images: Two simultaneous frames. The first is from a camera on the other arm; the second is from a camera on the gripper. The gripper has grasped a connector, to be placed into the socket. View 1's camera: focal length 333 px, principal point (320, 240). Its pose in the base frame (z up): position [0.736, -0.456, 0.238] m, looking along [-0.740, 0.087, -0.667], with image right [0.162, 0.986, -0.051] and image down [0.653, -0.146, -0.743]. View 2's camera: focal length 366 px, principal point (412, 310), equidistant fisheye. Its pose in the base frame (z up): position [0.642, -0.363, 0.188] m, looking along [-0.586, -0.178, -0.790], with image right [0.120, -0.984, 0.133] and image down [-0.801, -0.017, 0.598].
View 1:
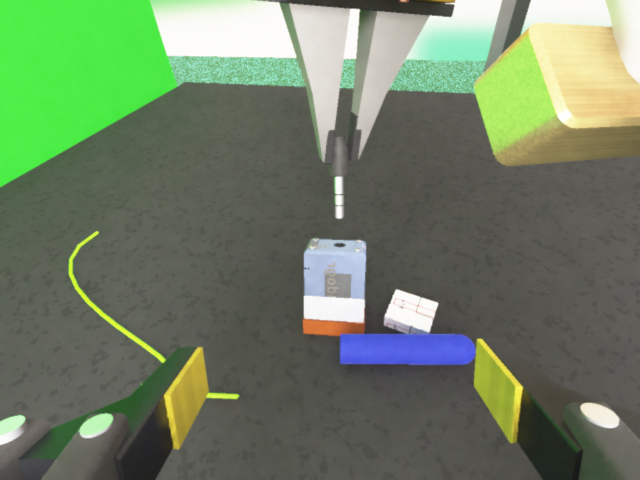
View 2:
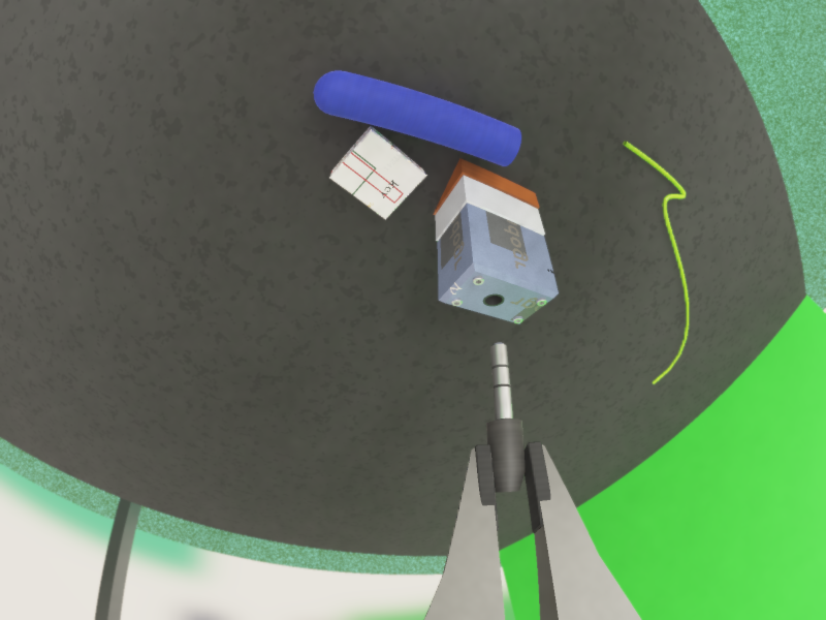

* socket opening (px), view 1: (339, 245)
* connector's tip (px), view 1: (339, 218)
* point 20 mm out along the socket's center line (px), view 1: (340, 218)
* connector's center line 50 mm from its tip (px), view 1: (338, 144)
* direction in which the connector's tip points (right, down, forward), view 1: [0.03, 0.96, 0.28]
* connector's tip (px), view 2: (498, 344)
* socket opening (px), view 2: (493, 300)
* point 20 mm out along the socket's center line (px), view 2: (498, 344)
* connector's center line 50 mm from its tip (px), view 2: (507, 478)
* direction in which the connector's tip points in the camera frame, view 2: [0.01, -0.88, 0.48]
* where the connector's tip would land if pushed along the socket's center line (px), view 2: (493, 301)
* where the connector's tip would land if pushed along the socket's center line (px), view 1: (339, 244)
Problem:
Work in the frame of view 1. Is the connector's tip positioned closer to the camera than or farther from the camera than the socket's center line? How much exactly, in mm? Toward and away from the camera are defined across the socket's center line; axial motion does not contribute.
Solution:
farther, 0.8 mm
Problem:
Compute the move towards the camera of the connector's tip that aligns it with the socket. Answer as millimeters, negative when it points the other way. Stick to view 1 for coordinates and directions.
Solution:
0.8
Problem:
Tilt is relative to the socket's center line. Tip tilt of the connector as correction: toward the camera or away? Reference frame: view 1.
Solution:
As correction, the tip should be tilted 3.2° away from the camera.
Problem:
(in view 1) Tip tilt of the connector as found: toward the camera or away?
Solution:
As found, the tip is tilted 3.2° toward the camera.
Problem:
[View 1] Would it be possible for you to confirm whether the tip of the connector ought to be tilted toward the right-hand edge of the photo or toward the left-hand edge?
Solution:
It ought to be tilted toward the left-hand edge.
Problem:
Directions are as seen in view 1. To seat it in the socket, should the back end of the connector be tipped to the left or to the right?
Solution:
right
